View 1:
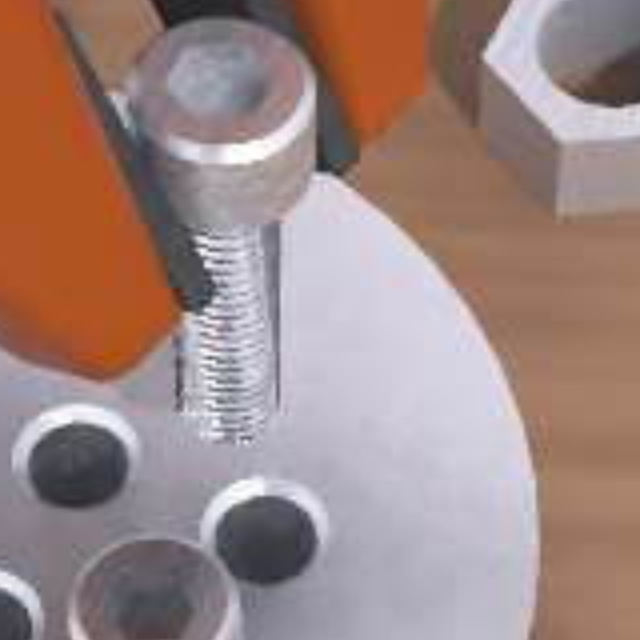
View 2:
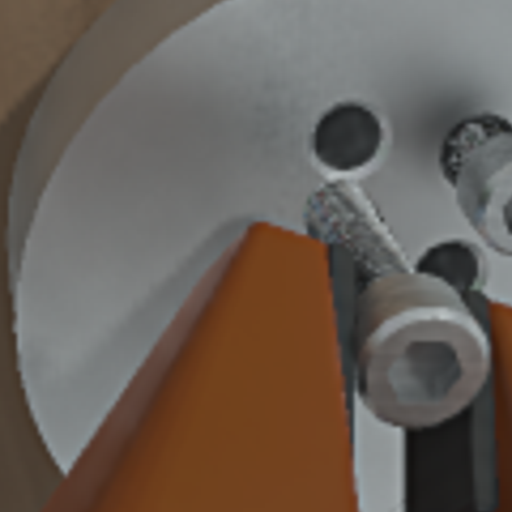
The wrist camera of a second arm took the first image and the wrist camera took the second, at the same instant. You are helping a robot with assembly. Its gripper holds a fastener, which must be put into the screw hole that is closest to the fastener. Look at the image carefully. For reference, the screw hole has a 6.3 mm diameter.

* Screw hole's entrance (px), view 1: (264, 533)
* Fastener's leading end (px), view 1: (228, 405)
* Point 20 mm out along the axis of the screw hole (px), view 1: (247, 340)
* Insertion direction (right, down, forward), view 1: [-0.02, 0.42, 0.91]
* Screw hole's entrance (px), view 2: (349, 141)
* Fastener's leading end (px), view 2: (336, 210)
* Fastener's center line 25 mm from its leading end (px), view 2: (416, 357)
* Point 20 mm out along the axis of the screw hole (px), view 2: (418, 242)
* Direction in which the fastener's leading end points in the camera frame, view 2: [-0.24, -0.39, 0.89]
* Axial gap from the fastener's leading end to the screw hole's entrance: 8.1 mm
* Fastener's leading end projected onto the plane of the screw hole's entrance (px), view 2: (314, 172)
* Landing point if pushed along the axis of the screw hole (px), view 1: (236, 479)
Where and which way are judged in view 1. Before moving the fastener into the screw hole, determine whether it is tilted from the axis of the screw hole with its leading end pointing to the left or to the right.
Left
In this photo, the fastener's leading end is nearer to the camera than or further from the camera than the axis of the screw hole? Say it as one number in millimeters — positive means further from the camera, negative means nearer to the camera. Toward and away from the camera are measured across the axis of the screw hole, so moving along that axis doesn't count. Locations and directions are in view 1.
3.9
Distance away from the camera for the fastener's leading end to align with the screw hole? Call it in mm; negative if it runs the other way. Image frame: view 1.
-3.9
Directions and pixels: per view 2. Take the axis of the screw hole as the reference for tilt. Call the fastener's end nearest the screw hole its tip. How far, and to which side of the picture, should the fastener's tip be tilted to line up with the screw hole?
2° to the left
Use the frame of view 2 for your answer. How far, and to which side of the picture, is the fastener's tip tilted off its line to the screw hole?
2° to the right
